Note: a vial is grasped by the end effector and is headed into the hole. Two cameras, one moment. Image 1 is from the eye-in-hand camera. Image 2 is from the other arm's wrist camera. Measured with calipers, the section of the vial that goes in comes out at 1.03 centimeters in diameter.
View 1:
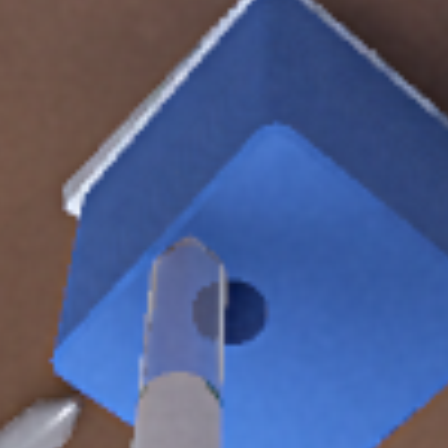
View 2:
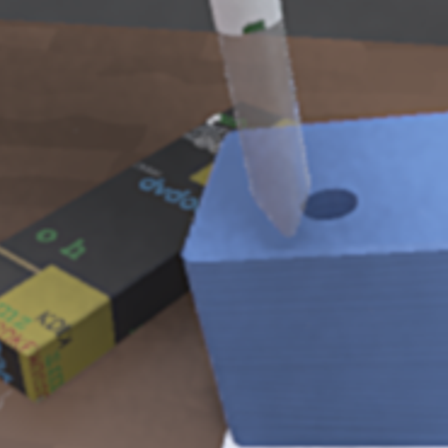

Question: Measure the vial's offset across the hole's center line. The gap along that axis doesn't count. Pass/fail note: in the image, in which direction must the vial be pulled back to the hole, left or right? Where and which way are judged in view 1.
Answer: Right
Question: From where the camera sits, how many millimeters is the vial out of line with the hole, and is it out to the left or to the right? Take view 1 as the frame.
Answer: 6.2 mm, to the left
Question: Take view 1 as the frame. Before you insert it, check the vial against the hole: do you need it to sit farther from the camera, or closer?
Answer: Farther
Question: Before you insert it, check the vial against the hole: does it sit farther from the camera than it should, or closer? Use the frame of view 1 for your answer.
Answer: Closer
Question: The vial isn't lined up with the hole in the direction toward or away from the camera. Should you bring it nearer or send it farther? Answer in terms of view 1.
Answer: Farther
